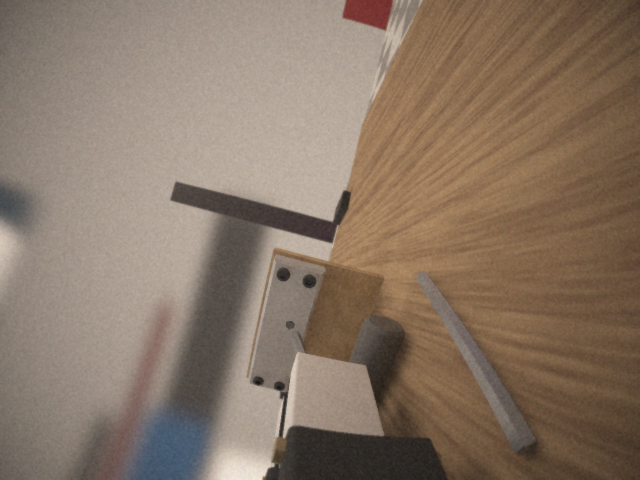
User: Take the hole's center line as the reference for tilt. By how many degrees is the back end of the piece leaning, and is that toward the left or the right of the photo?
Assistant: 14°, toward the right.
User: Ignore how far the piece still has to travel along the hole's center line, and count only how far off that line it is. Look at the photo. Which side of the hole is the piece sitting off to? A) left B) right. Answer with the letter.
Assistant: B
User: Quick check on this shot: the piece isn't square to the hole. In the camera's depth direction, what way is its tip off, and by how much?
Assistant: Away from the camera, 5°
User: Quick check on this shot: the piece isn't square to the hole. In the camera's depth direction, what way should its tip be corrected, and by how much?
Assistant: Toward the camera, 5°
